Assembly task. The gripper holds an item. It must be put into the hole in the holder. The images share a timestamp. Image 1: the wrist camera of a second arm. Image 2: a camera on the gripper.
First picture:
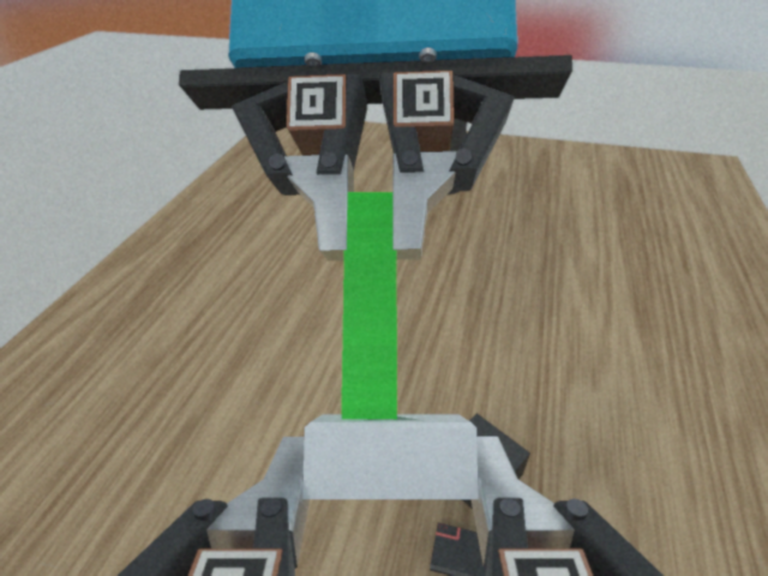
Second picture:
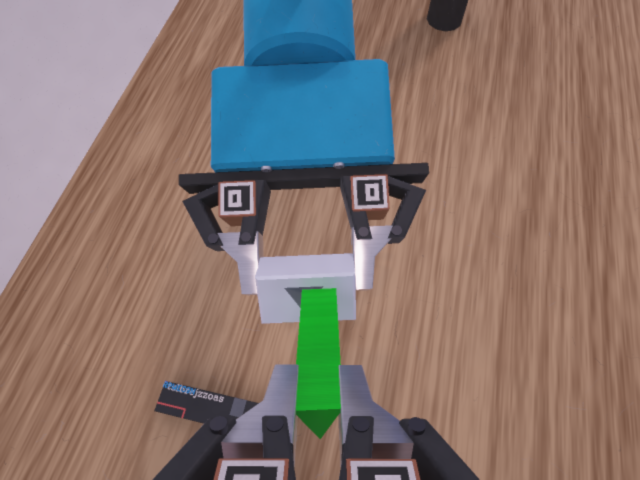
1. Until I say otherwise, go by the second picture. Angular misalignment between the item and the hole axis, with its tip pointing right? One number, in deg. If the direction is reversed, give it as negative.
0
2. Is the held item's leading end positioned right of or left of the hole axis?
Right
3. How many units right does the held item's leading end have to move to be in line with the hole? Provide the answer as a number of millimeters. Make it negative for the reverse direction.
-6.7
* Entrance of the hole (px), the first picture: (394, 418)
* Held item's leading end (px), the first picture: (369, 418)
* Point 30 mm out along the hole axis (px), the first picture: (393, 310)
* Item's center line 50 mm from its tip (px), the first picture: (370, 241)
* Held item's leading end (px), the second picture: (319, 297)
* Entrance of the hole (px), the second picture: (304, 296)
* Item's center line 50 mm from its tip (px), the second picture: (318, 384)
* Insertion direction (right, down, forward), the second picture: [-0.01, -0.45, 0.90]
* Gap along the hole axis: 0.1 mm
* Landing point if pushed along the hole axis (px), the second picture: (319, 296)
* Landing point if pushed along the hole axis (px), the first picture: (369, 418)
